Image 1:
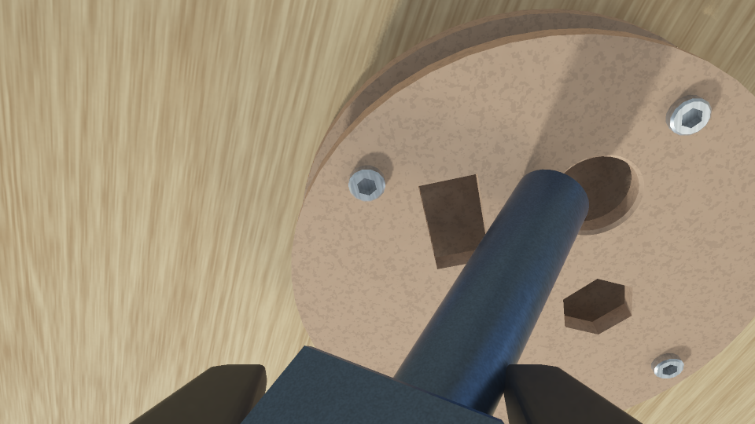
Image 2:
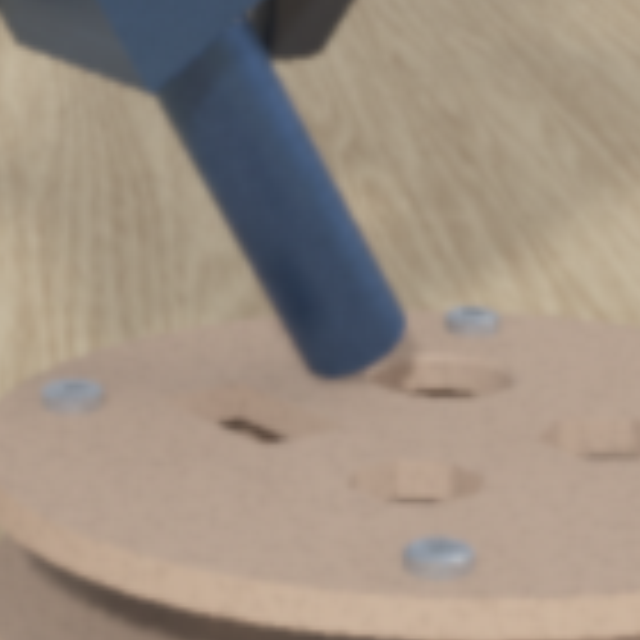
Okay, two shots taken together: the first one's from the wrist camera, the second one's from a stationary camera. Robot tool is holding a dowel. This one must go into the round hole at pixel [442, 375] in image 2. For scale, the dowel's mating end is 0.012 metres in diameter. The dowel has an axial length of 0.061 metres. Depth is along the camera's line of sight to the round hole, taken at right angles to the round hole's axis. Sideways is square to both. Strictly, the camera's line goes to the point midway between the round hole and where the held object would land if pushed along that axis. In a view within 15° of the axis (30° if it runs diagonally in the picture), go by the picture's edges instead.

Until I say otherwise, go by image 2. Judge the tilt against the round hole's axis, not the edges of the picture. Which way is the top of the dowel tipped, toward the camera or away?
toward
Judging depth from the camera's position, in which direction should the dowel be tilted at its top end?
Away from the camera's position
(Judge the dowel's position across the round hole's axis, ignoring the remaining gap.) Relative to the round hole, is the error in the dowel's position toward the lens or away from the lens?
Toward the lens
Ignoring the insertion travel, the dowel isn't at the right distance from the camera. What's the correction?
Move it farther from the camera.
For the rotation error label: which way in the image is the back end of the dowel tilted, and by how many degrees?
Left, 24°
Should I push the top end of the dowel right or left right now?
Right
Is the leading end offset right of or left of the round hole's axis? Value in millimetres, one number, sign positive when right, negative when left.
-9
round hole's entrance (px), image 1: [595, 196]
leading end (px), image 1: [551, 199]
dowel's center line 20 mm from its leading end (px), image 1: [506, 281]
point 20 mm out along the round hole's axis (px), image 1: [646, 268]
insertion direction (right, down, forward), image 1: [0.00, -0.53, 0.85]
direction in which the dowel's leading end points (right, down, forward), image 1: [0.53, -0.59, 0.61]
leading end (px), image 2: [354, 337]
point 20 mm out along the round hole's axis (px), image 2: [447, 190]
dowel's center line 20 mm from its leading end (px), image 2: [277, 197]
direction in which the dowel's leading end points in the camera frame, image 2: [0.37, 0.77, 0.52]
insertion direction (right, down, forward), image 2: [-0.03, 0.99, 0.15]
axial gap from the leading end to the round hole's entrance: 4 mm
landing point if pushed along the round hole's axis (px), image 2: [353, 378]
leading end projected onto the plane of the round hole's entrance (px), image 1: [544, 186]
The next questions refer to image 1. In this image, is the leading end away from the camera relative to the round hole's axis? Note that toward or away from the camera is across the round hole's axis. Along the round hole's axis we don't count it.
no
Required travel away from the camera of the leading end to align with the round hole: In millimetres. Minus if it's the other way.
7
